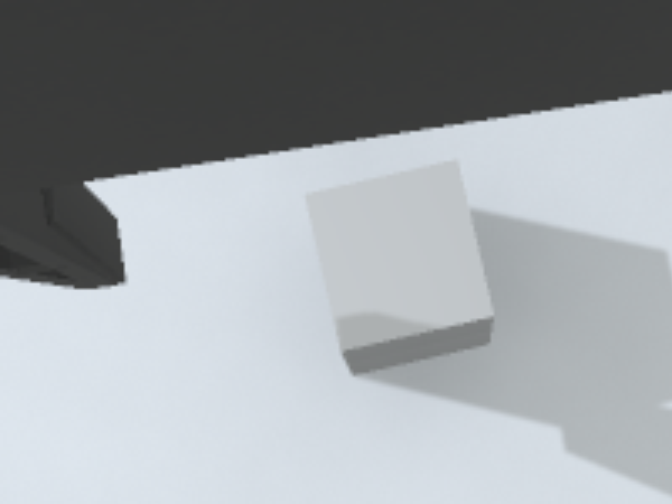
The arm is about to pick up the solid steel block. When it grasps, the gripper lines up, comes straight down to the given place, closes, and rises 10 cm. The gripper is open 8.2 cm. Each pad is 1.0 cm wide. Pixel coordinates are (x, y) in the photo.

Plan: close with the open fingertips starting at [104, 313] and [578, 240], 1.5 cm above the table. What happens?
It's held firmly, and lifts cleanly.
